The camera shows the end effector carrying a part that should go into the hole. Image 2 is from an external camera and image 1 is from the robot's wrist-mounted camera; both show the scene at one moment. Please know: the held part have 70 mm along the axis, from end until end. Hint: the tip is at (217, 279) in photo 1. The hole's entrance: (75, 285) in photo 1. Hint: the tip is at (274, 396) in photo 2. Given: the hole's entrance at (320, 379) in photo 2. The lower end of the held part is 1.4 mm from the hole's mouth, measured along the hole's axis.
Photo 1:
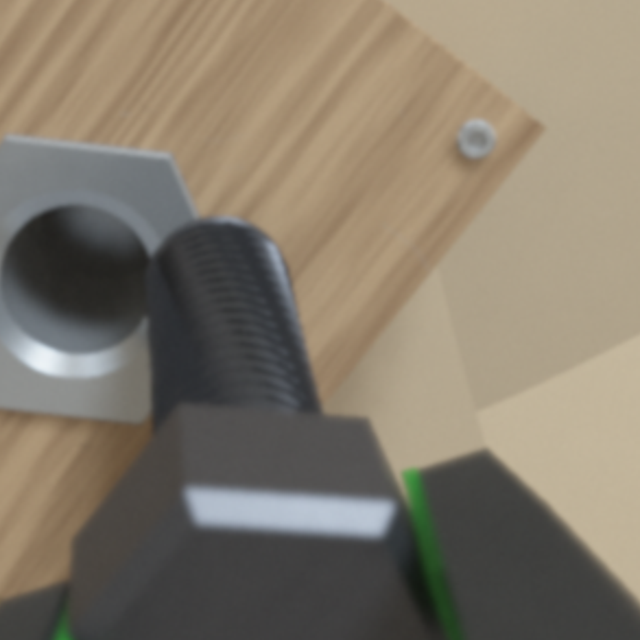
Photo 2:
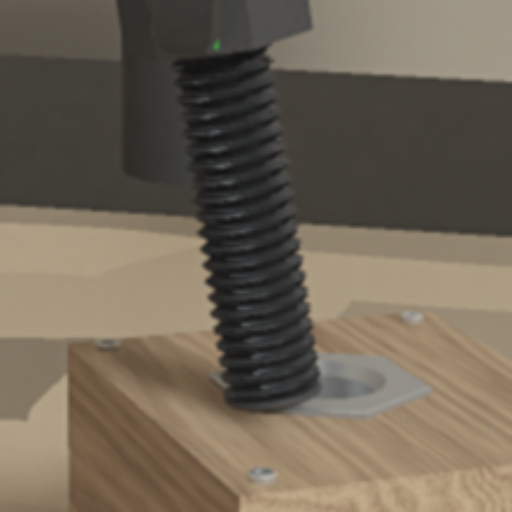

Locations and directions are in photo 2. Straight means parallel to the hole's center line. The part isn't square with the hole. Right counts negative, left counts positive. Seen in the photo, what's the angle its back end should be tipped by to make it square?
-9.6°
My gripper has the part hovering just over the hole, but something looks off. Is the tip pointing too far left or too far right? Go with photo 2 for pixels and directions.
Too far right.
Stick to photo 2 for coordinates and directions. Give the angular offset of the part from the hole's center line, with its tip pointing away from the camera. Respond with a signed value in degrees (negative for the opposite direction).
-1.1
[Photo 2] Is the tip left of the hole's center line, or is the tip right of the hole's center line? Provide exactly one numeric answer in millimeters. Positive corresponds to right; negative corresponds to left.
-7
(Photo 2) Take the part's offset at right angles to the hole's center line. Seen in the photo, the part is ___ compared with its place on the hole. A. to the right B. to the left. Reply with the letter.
B
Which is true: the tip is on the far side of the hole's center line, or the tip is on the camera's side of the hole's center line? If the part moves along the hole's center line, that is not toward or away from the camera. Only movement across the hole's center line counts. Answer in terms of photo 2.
Camera's side
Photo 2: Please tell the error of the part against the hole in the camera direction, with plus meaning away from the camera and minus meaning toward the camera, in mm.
-14 mm
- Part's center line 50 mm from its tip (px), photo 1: (249, 514)
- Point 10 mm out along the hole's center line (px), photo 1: (65, 307)
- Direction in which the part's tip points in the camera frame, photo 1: [-0.05, -0.43, 0.90]
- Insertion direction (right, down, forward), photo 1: [0.02, -0.28, 0.96]
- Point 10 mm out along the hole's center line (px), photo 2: (321, 319)
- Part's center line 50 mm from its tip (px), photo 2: (224, 79)
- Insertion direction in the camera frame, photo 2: [-0.02, 0.95, 0.30]
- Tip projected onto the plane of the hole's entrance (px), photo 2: (273, 405)
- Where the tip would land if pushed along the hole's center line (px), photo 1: (217, 276)
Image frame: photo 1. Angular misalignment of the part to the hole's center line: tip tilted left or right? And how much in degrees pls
Left, 4.0°
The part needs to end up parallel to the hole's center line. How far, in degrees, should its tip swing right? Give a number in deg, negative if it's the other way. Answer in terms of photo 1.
4.0
